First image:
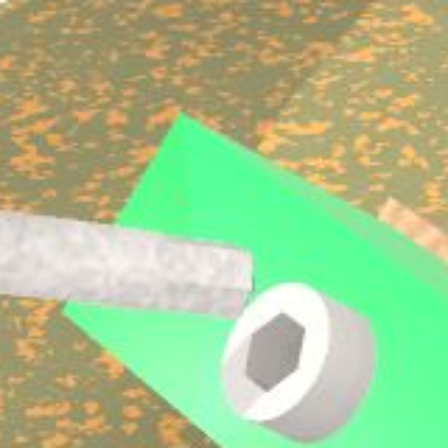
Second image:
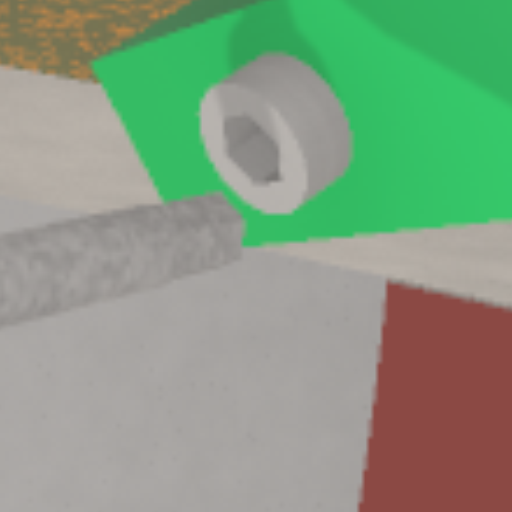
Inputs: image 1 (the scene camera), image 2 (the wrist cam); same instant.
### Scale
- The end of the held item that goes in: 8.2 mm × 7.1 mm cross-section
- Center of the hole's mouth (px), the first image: (274, 351)
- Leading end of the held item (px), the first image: (240, 282)
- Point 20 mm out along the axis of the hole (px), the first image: (139, 286)
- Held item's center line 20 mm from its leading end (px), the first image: (61, 259)
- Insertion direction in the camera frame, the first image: [0.73, 0.31, 0.61]
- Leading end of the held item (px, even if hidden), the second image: (220, 229)
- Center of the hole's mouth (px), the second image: (251, 150)
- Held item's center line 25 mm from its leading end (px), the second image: (35, 273)
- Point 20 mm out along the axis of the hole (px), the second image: (115, 244)
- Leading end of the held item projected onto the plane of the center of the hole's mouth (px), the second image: (274, 190)
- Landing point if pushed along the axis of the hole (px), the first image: (295, 310)
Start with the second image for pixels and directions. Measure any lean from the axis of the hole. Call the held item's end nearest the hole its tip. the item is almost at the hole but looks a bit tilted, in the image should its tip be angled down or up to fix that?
its tip should be angled up.
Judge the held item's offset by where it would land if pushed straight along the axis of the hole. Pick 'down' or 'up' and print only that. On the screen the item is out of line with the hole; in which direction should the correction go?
up
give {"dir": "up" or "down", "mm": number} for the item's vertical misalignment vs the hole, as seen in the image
{"dir": "down", "mm": 5}
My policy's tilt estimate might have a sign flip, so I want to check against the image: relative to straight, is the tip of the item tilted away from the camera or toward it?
The tip is tilted away from the camera.
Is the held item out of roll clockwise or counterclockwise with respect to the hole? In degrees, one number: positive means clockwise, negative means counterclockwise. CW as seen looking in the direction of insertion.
-8
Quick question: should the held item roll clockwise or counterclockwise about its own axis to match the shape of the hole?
Clockwise
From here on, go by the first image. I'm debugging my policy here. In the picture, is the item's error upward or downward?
Upward
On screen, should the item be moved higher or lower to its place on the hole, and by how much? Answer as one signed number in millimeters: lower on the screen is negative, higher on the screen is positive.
-5 mm
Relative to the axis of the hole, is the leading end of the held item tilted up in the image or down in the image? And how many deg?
Up, 17°
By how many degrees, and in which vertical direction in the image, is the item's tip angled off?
17° up
